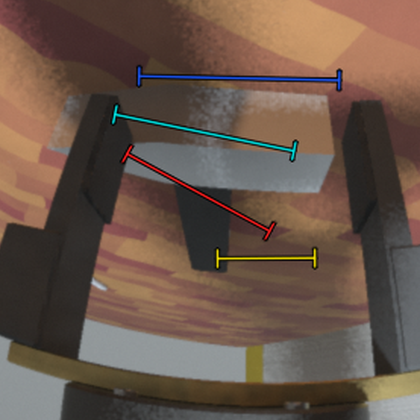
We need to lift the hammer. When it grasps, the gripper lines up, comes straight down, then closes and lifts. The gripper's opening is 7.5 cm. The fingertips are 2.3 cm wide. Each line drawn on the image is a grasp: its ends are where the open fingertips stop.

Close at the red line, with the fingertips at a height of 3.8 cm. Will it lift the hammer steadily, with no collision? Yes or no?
No
